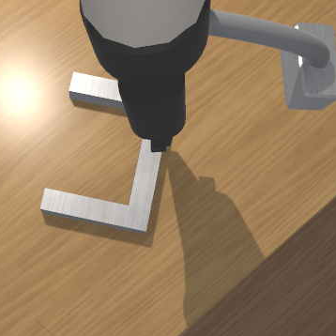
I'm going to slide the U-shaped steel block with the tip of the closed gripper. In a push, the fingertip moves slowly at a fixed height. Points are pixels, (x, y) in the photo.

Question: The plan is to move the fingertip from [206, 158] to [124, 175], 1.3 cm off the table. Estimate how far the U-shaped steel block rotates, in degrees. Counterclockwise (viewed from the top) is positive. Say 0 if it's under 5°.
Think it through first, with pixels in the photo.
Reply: In the photo, it goes mostly left.
The center of mass is at [121, 154].
The push's line passes below the center of mass.
Pushing left, below the center of mass, turns it clockwise.
Answer: -15
